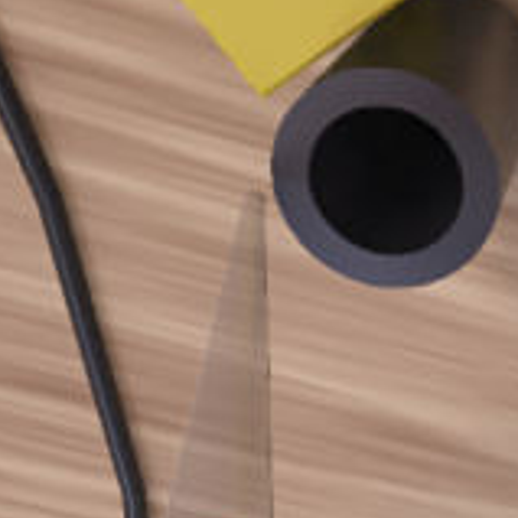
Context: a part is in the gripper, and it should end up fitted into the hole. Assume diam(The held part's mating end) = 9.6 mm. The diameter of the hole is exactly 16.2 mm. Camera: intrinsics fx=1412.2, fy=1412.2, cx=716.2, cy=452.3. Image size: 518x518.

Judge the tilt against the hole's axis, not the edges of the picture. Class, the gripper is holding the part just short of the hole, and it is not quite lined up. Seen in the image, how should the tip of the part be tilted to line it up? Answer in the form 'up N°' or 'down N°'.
down 26°
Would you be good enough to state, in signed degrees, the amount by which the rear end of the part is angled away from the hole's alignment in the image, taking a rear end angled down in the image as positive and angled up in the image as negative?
+26°
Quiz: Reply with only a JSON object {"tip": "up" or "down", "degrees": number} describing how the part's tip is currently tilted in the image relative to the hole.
{"tip": "up", "degrees": 26}
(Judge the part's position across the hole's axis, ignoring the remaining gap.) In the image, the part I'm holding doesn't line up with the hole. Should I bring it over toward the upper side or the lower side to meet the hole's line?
upper
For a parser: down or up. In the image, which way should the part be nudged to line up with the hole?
up
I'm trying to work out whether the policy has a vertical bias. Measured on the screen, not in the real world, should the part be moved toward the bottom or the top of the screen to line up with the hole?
Top
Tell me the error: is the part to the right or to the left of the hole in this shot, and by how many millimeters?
To the left, 13.0 millimeters
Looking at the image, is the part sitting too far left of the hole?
Yes
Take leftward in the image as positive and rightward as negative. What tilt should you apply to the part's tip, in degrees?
-6°
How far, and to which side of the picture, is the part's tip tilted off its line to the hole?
6° to the left
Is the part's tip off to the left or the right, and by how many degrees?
The left, 6°
